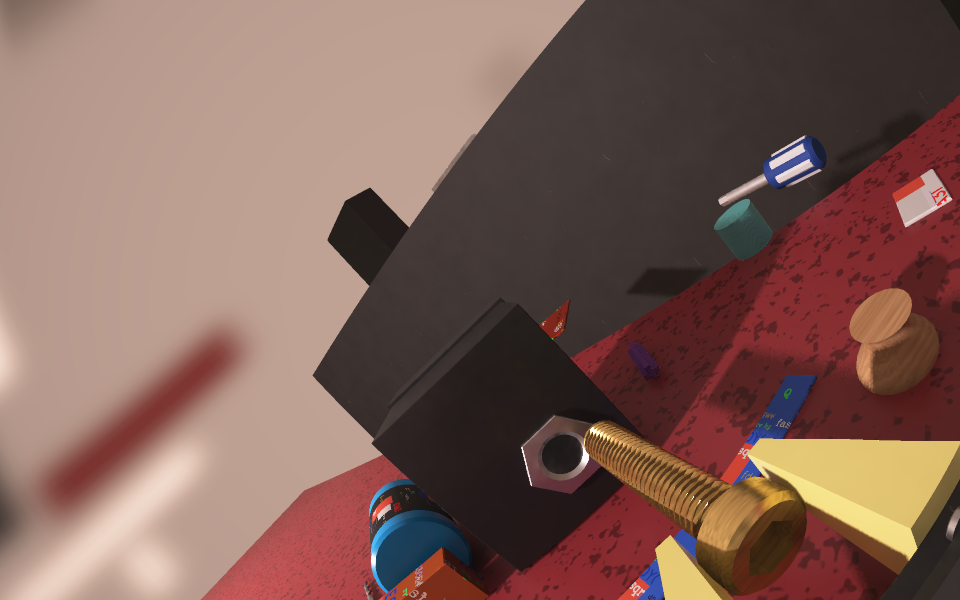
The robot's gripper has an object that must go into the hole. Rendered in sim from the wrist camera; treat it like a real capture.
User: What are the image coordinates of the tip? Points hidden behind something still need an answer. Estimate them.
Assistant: [602, 439]
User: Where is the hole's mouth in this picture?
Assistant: [563, 456]
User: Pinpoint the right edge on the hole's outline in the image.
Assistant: [584, 454]
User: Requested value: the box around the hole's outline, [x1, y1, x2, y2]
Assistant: [542, 436, 584, 475]
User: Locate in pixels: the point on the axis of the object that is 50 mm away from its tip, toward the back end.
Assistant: [671, 485]
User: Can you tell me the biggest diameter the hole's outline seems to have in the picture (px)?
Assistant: 43 px
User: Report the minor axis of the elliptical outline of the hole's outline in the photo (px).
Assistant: 38 px
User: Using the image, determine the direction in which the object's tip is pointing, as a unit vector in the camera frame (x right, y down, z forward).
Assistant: [-0.14, 0.03, 0.99]
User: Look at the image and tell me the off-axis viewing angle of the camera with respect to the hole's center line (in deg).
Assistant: 24.9 deg
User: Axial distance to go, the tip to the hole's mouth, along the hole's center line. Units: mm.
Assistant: 10.1 mm
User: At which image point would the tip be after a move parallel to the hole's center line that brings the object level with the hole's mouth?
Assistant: [593, 432]
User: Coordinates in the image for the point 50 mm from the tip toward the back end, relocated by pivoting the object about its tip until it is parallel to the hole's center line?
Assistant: [658, 491]
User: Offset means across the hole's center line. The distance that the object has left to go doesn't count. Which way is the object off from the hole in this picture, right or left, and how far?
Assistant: Right, 12.0 mm
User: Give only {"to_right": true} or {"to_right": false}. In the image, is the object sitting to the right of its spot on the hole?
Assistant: {"to_right": true}
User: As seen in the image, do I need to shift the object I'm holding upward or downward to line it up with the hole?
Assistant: downward
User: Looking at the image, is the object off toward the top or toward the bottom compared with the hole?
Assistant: It's off toward the top of the image.
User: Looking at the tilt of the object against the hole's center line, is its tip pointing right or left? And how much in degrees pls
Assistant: left, 4.7 deg
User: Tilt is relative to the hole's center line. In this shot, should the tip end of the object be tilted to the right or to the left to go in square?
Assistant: It should be tilted to the right.
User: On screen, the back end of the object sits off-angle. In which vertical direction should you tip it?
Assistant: Down
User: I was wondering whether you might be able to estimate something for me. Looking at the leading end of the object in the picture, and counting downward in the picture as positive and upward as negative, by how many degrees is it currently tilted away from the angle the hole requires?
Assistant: +1.6°
